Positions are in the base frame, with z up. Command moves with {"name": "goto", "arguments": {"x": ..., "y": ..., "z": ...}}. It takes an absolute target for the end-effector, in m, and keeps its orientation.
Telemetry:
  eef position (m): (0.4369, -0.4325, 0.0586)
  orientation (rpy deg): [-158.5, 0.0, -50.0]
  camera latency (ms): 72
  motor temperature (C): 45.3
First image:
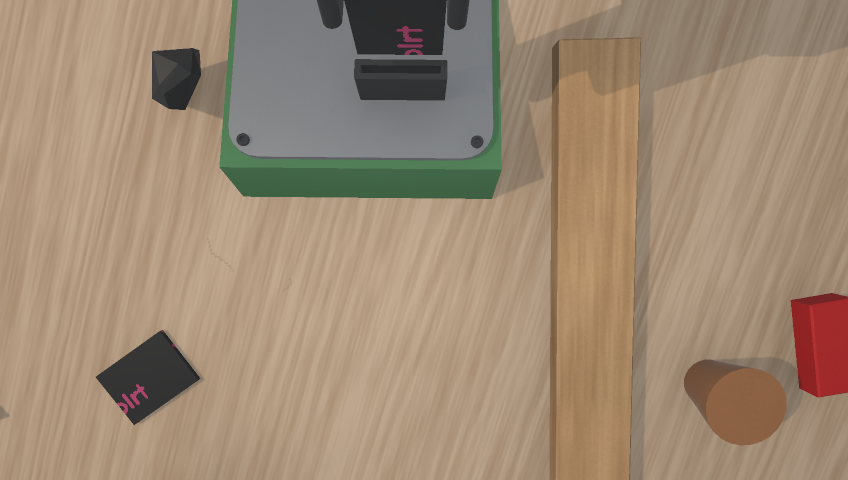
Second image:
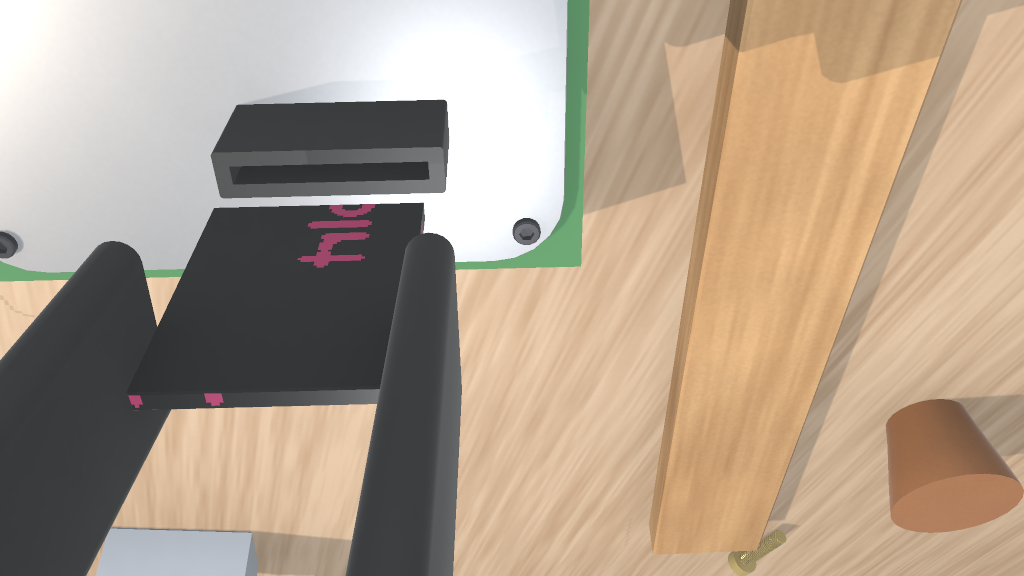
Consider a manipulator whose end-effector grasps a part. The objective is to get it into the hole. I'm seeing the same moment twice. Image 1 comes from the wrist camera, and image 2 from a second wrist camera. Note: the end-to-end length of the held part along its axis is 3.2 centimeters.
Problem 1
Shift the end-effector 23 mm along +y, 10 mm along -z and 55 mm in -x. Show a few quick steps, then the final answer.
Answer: Now at (0.4369, -0.4325, 0.0586)
Move by (-0.0550, 0.0230, -0.0100)
x: 0.4369 - 0.0550 = 0.3819
y: -0.4325 + 0.0230 = -0.4095
z: 0.0586 - 0.0100 = 0.0486
So: {"name": "goto", "arguments": {"x": 0.3819, "y": -0.4095, "z": 0.0486}}
